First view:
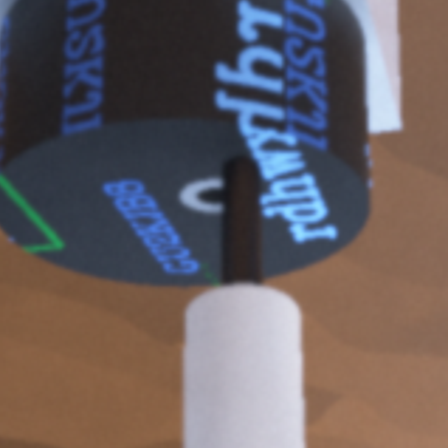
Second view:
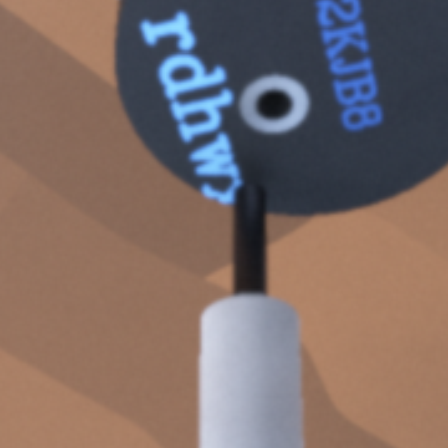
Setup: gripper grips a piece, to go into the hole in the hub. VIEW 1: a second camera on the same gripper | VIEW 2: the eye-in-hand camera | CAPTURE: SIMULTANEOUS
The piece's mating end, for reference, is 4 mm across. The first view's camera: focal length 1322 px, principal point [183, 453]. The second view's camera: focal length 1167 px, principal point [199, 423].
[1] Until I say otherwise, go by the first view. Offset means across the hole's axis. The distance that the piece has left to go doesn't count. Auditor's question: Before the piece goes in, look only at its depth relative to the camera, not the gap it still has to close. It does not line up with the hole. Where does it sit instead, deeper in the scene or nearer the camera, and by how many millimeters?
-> Nearer the camera, 10.7 mm
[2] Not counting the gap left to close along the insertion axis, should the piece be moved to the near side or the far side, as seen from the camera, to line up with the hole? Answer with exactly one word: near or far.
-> far
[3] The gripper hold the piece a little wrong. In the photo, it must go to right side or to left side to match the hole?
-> Left side
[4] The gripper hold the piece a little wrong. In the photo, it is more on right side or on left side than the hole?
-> Right side
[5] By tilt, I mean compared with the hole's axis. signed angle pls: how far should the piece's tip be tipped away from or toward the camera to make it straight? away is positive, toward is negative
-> -11°
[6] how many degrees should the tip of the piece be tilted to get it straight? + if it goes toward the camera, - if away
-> +11°
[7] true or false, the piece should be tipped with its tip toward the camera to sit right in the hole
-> true
